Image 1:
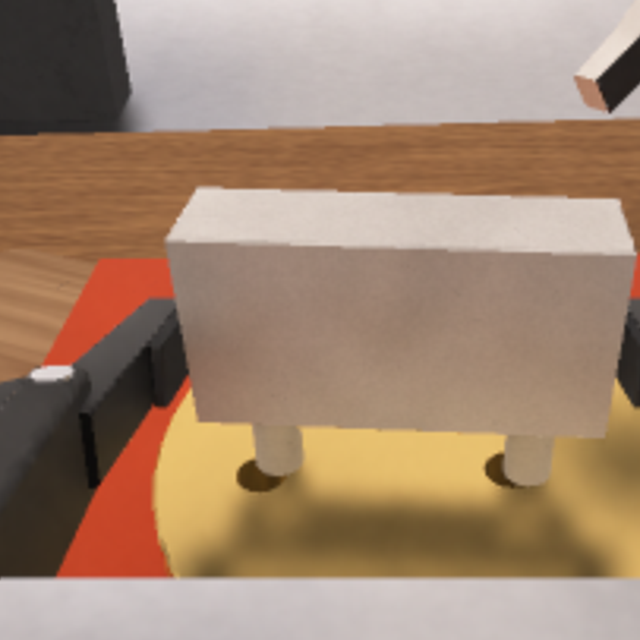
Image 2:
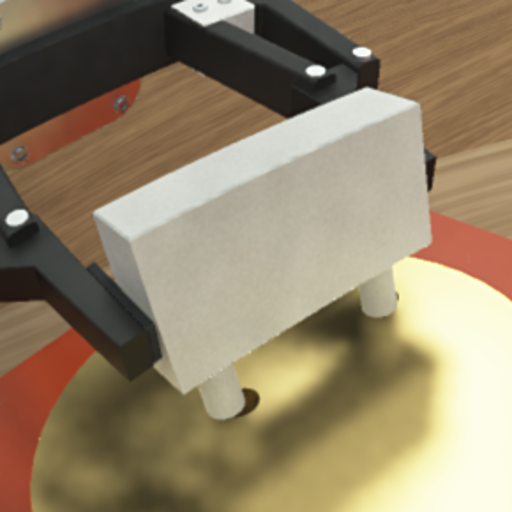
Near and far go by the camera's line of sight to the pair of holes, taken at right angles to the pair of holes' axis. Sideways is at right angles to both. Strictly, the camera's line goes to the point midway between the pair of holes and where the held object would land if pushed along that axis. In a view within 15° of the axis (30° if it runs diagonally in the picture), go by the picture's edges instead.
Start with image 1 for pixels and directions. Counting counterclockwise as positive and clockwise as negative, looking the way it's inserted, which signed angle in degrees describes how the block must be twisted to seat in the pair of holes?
5°

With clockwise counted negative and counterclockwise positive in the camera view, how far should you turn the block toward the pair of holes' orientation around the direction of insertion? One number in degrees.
+5°

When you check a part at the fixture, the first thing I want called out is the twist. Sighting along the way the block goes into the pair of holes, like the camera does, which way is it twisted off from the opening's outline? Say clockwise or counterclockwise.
clockwise

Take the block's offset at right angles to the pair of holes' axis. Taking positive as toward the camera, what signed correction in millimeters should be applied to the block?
+1.0 mm

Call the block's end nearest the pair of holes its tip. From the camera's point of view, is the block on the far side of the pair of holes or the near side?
The far side

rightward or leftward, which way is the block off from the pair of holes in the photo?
rightward

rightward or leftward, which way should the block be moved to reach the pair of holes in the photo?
leftward

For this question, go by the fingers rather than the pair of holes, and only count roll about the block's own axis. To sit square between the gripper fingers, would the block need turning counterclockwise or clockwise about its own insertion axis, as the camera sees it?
Counterclockwise
